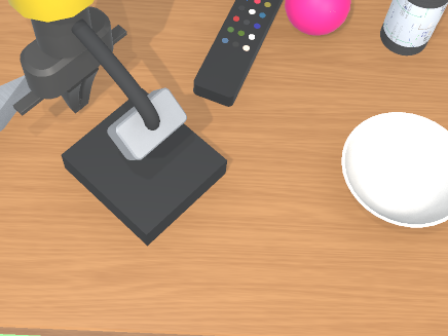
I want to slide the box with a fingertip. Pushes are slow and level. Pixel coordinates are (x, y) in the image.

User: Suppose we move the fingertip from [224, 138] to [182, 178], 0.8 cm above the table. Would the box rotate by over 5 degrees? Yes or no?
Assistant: Yes
